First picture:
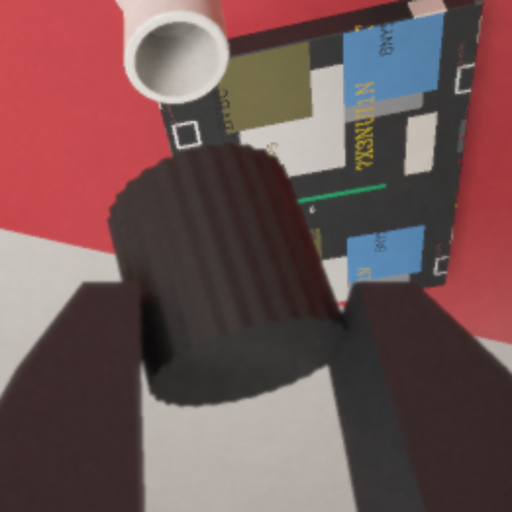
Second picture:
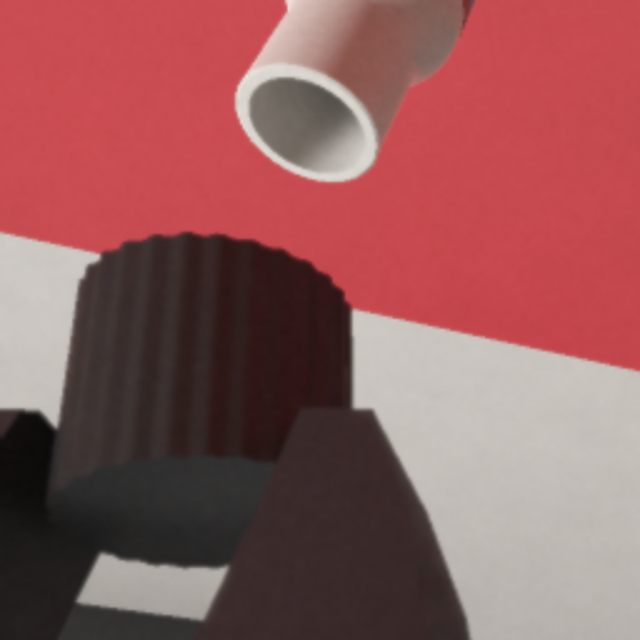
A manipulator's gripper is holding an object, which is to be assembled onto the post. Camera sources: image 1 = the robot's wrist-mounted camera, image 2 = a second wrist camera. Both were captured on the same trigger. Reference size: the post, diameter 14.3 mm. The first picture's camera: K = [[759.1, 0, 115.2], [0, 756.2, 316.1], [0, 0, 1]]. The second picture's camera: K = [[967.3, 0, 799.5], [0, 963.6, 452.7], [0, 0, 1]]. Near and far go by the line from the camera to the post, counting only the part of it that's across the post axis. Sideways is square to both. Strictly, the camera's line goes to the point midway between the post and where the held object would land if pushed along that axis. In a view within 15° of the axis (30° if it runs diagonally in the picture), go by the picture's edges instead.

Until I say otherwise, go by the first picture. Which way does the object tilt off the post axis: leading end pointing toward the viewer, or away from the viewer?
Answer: toward
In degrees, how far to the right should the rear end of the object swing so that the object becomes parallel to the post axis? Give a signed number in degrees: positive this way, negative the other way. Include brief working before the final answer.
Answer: Leading end at (197, 204)
20 mm back along its center line: (246, 361)
If it were straight, that would be at (210, 344)
The difference has a component of 35.5 px to the right
At about 10.03 px/mm, that's 35.5 / 10.03 = 3.5 mm
Its rear end leans asin(3.5 / 20) = 10° that way, so its leading end points to the left
=> -10
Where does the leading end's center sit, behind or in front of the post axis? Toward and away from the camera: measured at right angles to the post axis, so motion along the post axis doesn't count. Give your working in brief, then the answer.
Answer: The first picture: leading end at (197, 204), post at (176, 60)
The second picture: leading end at (223, 310), post at (308, 127)
Let g be the gap along the axis, d the offset away from the first picture's camera, and s the offset to the right in the first picture
s ≈ 0.9 mm
In the first picture it looks 15.9 mm out along the axis: 0.55 g + 0.84 d - 0.01 s = 15.9
In the second picture it looks 1.1 mm across the axis (right is positive): 0.77 d + 0.64 s = 1.1
Solving: g = 27.9 mm, d = 0.7 mm
=> behind
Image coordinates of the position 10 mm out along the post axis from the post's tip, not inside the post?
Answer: (180, 105)
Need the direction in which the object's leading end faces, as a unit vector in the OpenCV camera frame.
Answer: [-0.21, -0.88, 0.44]
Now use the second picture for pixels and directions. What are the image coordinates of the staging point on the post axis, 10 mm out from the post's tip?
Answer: (276, 184)
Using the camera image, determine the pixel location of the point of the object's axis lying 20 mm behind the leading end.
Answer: (211, 510)
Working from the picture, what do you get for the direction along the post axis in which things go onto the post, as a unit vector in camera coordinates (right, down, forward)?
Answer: [0.00, -0.78, 0.62]
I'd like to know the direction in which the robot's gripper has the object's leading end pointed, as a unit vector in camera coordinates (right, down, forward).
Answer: [-0.21, -0.88, 0.44]
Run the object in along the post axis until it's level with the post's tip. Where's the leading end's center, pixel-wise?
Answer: (319, 132)
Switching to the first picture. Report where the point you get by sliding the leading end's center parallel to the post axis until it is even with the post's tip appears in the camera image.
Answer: (183, 64)
